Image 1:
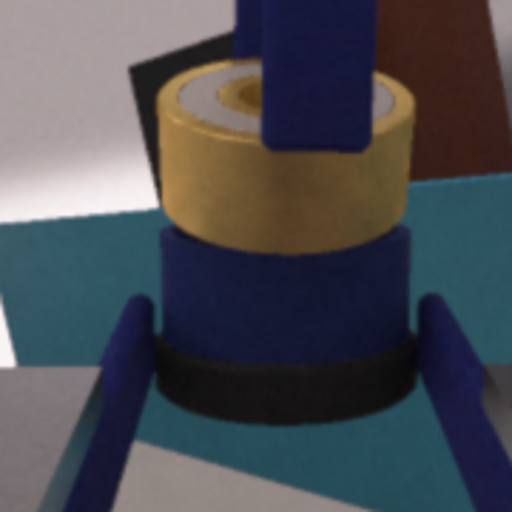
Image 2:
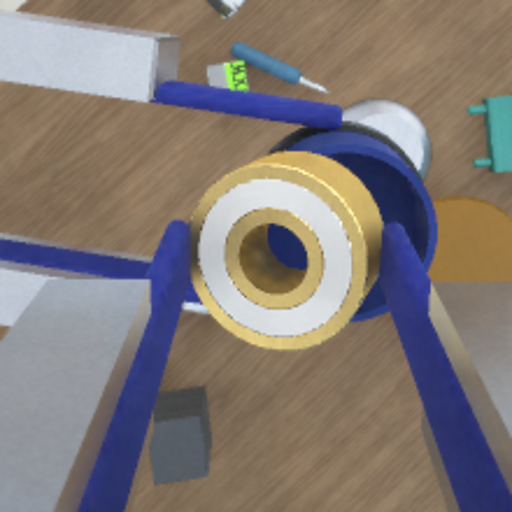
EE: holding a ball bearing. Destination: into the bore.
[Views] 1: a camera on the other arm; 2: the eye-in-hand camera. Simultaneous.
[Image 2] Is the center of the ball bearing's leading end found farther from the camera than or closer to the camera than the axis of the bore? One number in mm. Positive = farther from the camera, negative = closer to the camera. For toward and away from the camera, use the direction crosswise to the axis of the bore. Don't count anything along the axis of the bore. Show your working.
Image 2: leading end at (298, 237), bore at (345, 235)
Image 1: leading end at (284, 195), bore at (285, 229)
Let g be the gap along the axis, d the offset away from image 2's camera, and s the offset to the right in image 2
s ≈ -10.4 mm
In image 2 it looks -2.6 mm out along the axis: 0.31 g + 0.95 d + 0.09 s = -2.6
In image 1 it looks 5.4 mm out along the axis: 0.99 g + 0.05 d + 0.13 s = 5.4
Solving: g = 7.0 mm, d = -4.0 mm
Answer: -4.0
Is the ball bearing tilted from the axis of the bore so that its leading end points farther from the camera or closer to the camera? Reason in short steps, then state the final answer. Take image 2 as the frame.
Leading end at (298, 237)
10 mm back along its center line: (284, 249)
If it were straight, that would be at (300, 251)
The difference has a component of 4.2 px closer to the camera
At about 4.56 px/mm, that's 4.2 / 4.56 = 0.9 mm
Its rear end leans asin(0.9 / 10) = 5° that way, so its leading end points farther from the camera
Answer: farther
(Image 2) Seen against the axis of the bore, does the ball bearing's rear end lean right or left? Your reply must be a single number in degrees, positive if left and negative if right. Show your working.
Leading end at (298, 237)
10 mm back along its center line: (284, 249)
If it were straight, that would be at (300, 251)
The difference has a component of 15.2 px left
At about 4.77 px/mm, that's 15.2 / 4.77 = 3.2 mm
Its rear end leans asin(3.2 / 10) = 19° that way, so its leading end points right
Answer: +19
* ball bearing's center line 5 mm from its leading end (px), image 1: (284, 167)
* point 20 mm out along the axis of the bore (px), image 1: (284, 113)
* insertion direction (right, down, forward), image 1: [0.01, 0.99, 0.14]
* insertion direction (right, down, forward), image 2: [-0.04, -0.20, 0.98]
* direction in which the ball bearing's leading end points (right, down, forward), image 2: [0.30, -0.17, 0.94]
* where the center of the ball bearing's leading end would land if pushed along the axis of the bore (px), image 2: (297, 228)
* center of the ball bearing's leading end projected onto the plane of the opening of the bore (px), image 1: (284, 238)
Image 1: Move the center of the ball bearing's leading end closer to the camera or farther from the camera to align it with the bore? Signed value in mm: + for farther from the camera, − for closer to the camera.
+11.2
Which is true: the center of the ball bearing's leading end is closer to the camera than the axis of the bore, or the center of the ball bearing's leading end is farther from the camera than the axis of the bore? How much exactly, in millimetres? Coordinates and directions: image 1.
closer, 11.2 mm
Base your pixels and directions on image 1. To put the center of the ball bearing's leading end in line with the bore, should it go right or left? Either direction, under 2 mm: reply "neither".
neither
